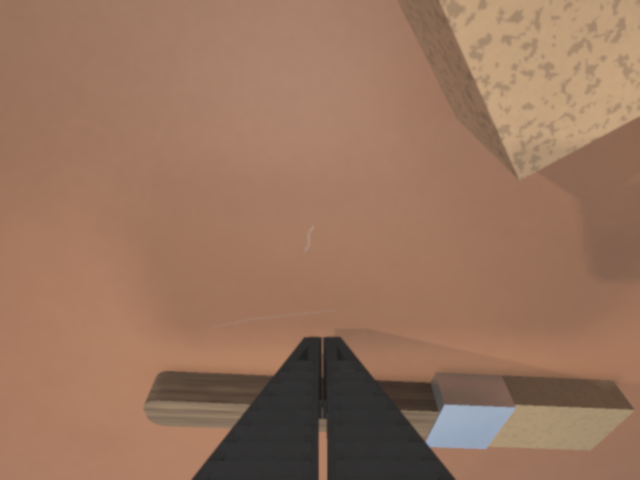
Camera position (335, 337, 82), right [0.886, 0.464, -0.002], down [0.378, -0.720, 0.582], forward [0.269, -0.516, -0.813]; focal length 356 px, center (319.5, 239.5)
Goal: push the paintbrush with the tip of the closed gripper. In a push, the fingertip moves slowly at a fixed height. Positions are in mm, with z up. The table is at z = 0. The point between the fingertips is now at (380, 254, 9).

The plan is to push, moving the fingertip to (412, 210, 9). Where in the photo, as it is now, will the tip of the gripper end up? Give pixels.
(341, 430)

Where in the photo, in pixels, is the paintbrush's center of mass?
(410, 409)

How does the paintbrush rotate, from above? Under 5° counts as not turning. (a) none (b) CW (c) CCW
c
